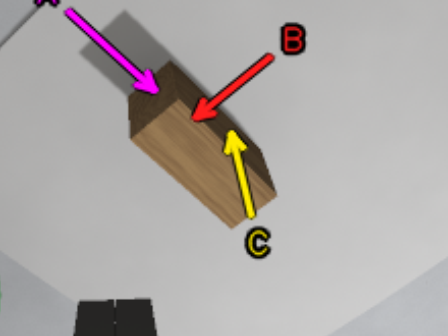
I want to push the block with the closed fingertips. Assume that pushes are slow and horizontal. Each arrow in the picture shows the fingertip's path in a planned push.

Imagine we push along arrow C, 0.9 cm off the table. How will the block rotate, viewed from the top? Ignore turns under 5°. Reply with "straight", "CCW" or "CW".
CCW
